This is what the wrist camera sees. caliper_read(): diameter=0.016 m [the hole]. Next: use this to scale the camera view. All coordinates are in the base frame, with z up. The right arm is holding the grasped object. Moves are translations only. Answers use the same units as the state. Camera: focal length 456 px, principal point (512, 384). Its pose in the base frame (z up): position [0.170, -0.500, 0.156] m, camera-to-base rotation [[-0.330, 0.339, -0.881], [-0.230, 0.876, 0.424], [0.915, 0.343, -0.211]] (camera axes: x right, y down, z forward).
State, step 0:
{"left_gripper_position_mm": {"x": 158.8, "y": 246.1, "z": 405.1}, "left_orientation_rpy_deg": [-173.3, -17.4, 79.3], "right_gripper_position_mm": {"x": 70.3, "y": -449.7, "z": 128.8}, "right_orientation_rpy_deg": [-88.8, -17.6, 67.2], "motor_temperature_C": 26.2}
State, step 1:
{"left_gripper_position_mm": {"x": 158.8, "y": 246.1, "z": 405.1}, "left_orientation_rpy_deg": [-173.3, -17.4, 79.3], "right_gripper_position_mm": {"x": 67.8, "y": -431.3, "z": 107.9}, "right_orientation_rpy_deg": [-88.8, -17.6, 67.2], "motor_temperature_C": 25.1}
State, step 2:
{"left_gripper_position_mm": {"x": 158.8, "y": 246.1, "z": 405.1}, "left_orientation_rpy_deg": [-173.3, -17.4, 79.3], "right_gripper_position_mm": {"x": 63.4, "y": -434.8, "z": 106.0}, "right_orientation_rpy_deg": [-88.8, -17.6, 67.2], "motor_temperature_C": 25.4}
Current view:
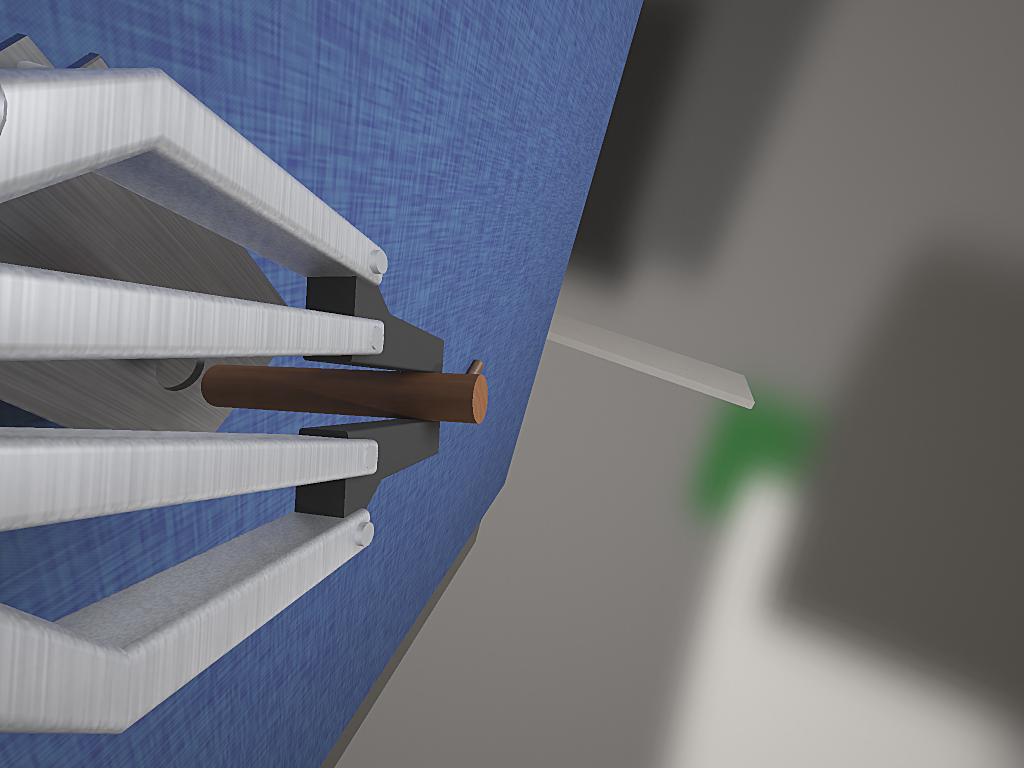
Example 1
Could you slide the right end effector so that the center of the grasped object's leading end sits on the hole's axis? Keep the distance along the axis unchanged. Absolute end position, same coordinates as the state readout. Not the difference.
{"x": 63.4, "y": -435.2, "z": 106.0}
